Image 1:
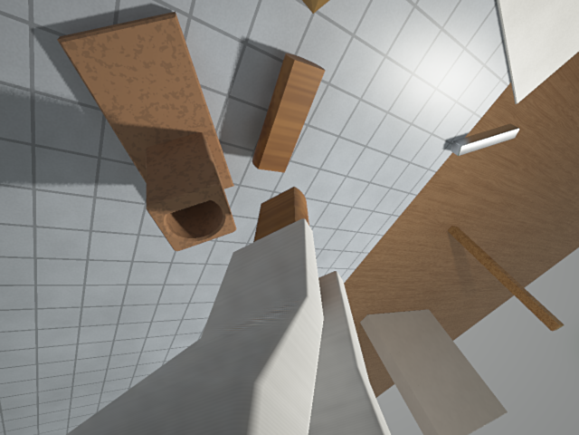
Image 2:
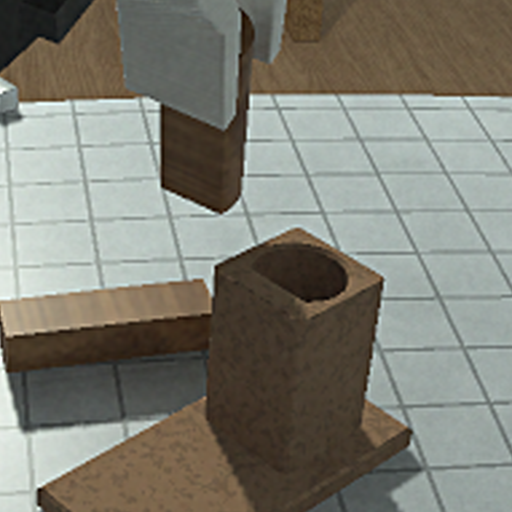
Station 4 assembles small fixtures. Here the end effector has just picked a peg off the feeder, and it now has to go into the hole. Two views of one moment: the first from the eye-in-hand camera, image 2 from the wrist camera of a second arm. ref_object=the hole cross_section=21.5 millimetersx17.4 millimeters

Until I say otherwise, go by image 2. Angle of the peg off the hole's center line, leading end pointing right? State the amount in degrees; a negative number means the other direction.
-1
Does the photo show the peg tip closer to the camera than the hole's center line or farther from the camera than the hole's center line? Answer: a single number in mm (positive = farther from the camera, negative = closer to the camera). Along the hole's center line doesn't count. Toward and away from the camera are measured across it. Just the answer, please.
+26.2
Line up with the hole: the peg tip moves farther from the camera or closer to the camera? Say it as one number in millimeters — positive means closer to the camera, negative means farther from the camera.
+26.2
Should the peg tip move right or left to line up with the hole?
right
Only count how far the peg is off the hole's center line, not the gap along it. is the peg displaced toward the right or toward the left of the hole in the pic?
toward the left
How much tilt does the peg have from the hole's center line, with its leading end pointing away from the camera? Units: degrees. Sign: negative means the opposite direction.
+25
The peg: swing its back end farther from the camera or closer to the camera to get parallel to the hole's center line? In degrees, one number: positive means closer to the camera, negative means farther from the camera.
-25
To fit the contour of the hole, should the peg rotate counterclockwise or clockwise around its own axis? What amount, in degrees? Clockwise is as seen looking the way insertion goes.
19° clockwise
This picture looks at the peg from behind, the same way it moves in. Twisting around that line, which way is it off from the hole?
Counterclockwise.
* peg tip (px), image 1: [283, 205]
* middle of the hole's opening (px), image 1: [195, 220]
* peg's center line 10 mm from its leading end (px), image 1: [283, 217]
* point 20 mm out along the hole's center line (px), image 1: [202, 258]
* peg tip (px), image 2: [201, 184]
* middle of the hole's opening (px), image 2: [299, 271]
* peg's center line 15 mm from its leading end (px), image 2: [202, 145]
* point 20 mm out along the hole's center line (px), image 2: [308, 191]
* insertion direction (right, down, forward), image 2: [-0.01, 0.70, 0.71]
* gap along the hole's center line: 4.5 mm
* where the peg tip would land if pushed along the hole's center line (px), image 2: [200, 201]
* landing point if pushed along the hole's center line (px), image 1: [280, 198]
